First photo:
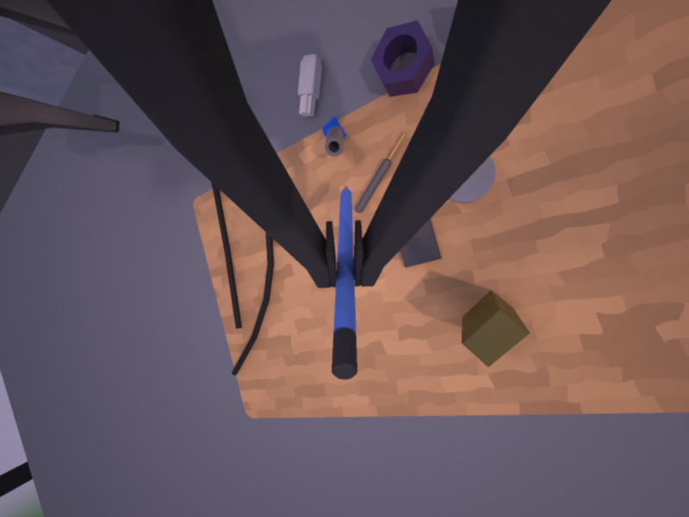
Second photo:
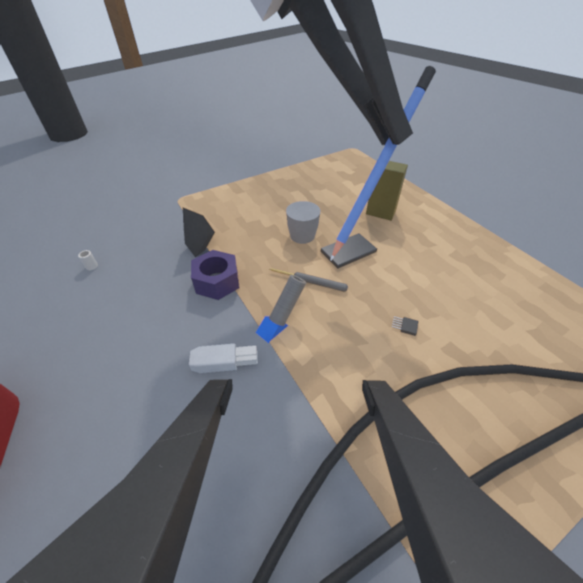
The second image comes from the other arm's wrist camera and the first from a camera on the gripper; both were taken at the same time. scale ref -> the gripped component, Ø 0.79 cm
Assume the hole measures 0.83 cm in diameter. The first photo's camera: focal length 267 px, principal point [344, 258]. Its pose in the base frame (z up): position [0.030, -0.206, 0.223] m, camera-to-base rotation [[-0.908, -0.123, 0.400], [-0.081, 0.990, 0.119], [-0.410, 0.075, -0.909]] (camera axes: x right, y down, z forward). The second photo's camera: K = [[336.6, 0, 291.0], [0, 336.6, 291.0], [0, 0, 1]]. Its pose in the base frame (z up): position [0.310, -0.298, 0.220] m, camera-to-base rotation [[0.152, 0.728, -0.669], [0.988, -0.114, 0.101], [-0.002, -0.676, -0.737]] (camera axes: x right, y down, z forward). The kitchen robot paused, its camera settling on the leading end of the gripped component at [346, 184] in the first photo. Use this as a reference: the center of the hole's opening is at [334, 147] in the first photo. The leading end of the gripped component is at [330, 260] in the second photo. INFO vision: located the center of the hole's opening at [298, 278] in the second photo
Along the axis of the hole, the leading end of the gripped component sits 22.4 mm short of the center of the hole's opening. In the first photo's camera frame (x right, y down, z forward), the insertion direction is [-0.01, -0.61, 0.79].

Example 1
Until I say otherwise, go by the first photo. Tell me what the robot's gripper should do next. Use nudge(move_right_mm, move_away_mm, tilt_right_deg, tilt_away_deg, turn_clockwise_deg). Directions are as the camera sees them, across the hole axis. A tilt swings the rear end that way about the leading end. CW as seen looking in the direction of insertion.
nudge(-9.4, -20.8, 1, 1, 0)
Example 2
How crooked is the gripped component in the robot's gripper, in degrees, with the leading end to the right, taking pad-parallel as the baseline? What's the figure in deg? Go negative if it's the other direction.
+2
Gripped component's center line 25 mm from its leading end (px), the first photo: [346, 199]
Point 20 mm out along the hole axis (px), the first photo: [333, 155]
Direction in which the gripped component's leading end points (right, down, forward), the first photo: [0.01, -0.60, 0.80]
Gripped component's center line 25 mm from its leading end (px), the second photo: [345, 232]
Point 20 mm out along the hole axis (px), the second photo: [310, 255]
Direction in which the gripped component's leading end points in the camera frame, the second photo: [-0.43, 0.86, 0.26]
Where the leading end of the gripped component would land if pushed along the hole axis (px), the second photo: [317, 284]
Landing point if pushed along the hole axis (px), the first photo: [345, 174]
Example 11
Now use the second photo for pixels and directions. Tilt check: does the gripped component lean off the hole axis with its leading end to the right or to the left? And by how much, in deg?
0°
